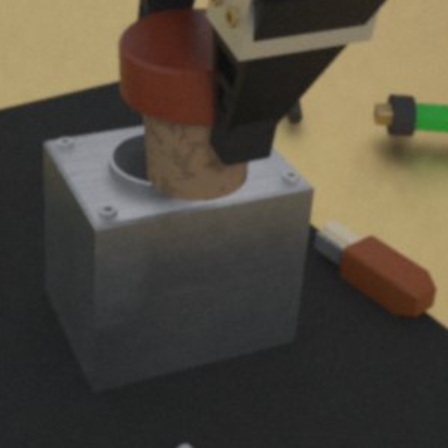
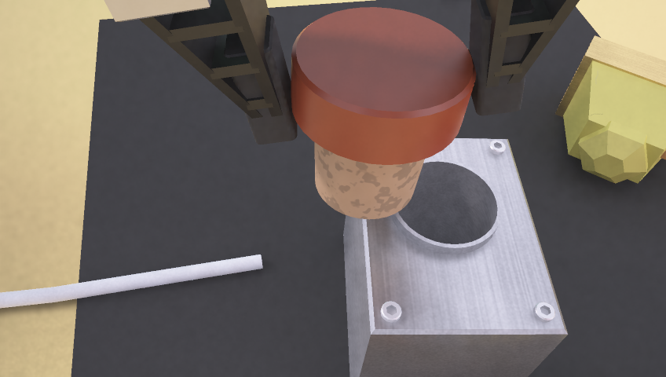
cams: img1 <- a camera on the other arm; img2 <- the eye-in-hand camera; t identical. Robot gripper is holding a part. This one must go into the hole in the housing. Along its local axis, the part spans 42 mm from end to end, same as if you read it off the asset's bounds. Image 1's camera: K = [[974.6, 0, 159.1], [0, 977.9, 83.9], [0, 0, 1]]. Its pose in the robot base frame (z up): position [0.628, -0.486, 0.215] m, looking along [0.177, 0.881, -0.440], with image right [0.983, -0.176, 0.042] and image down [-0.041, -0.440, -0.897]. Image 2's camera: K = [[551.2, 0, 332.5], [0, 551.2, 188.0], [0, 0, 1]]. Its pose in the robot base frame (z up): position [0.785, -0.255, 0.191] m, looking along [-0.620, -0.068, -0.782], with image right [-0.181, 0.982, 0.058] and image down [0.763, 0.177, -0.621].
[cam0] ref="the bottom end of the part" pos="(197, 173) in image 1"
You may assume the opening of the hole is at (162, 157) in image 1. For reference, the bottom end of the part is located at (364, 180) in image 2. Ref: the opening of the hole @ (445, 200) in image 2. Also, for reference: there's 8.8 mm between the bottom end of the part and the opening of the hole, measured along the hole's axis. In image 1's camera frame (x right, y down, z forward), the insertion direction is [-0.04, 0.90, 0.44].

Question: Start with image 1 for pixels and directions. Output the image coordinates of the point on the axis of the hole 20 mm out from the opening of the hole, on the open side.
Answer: (165, 98)
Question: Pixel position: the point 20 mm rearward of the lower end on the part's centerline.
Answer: (197, 110)
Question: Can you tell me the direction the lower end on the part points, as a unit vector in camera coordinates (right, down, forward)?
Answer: [0.02, 0.89, 0.45]
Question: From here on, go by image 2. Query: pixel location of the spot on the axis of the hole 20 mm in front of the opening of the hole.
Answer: (461, 155)
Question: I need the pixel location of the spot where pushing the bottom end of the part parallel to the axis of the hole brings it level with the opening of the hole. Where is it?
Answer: (361, 199)
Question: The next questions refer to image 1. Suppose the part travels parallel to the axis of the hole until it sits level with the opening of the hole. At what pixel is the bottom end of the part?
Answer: (195, 199)
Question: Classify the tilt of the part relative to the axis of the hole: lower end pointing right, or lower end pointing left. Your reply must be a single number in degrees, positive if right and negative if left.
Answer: 3
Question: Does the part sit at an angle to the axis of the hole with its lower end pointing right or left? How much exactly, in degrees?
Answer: Right, 3°
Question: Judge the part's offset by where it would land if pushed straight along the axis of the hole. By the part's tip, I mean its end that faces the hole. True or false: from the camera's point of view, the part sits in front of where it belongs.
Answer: True
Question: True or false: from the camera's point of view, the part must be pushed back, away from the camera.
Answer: True
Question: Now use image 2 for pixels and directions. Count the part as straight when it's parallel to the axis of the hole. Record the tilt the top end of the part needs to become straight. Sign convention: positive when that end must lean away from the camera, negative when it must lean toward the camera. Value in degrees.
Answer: -3°
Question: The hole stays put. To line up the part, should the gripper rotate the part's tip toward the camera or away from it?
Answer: Rotate the tip 3° away from the camera.
